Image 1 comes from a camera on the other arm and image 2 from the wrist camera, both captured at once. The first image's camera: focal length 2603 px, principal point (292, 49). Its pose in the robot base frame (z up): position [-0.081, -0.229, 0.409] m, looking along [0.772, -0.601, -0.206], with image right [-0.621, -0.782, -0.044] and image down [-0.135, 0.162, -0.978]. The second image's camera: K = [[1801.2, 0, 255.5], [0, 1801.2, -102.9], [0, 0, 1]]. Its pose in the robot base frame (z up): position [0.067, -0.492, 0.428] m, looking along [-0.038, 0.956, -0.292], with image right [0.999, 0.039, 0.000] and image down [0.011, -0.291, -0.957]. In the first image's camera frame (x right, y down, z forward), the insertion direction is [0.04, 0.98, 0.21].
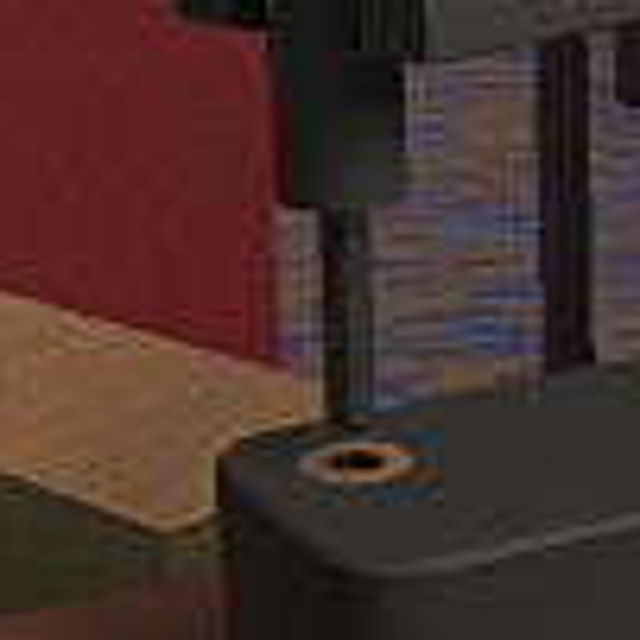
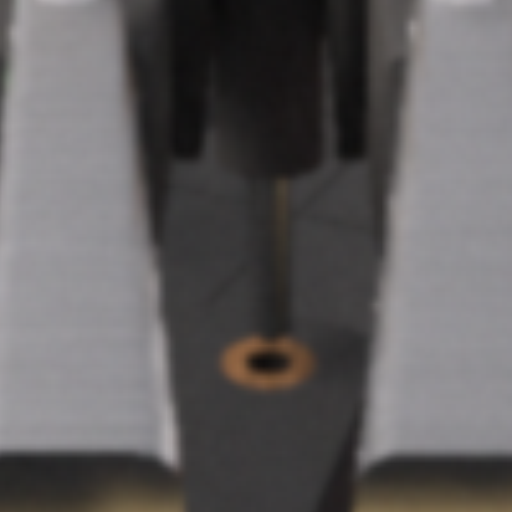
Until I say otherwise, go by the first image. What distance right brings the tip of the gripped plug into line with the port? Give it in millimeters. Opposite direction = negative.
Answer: 0.1

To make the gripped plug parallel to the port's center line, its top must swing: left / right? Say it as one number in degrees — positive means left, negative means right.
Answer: -0.1

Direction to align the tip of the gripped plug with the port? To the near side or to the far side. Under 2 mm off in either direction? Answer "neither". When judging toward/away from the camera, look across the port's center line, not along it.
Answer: neither

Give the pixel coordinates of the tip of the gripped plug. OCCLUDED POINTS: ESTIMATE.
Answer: (351, 427)

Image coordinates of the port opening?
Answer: (354, 462)

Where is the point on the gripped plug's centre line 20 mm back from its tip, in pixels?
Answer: (340, 169)

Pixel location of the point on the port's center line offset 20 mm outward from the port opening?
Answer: (344, 205)

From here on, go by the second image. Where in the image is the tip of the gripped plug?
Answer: (269, 335)

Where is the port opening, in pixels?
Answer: (268, 362)

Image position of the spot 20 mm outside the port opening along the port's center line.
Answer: (269, 165)

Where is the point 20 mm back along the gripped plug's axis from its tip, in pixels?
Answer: (269, 135)

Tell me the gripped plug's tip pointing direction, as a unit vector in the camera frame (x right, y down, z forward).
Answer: [0.00, 0.96, 0.29]

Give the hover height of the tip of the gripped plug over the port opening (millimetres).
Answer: 2.8

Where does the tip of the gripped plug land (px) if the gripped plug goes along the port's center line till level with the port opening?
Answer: (269, 361)

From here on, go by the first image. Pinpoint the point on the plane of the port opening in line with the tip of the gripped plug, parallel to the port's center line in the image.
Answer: (352, 462)
